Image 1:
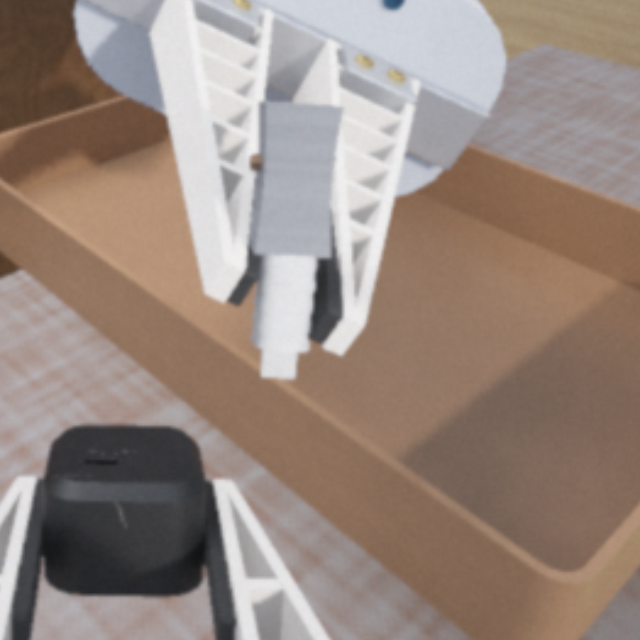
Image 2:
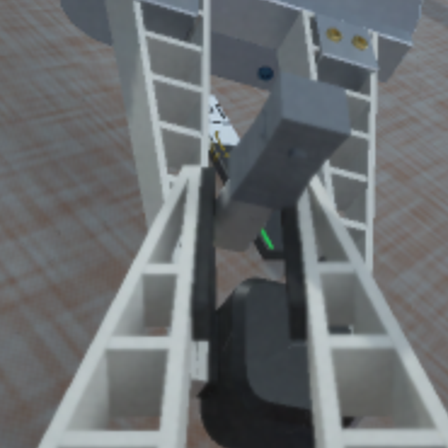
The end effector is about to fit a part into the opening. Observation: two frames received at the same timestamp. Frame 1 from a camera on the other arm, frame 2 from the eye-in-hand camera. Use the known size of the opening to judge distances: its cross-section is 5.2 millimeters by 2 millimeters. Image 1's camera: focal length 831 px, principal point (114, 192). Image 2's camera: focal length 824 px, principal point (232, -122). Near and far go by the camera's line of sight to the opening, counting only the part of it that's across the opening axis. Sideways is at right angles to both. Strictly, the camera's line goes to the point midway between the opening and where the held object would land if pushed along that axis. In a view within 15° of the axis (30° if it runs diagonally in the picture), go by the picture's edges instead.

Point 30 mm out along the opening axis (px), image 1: (102, 262)
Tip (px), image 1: (276, 375)
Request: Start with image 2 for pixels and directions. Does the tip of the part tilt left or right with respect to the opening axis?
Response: Right
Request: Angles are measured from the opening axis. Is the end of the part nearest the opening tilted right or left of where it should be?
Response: right
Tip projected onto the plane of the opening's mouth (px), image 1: (273, 472)
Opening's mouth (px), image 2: (315, 331)
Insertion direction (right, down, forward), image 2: [-0.40, 0.74, 0.55]
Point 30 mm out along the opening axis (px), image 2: (401, 247)
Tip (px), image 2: (218, 243)
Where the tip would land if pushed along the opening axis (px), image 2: (185, 285)
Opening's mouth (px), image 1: (101, 460)
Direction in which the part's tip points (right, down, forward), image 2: [-0.36, 0.75, 0.55]
